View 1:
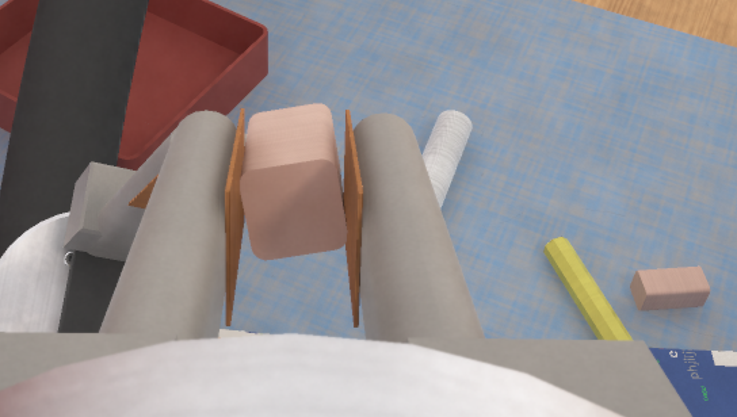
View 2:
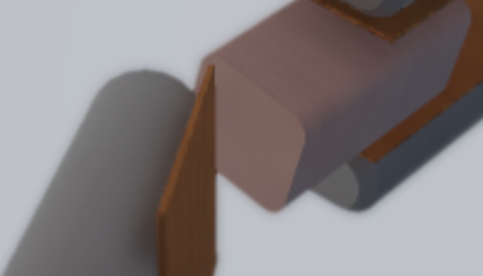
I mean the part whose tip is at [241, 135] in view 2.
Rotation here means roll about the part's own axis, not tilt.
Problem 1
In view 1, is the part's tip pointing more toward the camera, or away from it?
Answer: away
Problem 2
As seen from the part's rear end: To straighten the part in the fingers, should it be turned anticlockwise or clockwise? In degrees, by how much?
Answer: 10° clockwise
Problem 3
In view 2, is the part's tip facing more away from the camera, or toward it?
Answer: toward
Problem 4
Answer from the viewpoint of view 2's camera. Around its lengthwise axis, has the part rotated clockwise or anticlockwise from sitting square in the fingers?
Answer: clockwise
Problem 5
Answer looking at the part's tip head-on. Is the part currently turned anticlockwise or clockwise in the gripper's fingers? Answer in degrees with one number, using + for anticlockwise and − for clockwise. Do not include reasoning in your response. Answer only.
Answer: -10
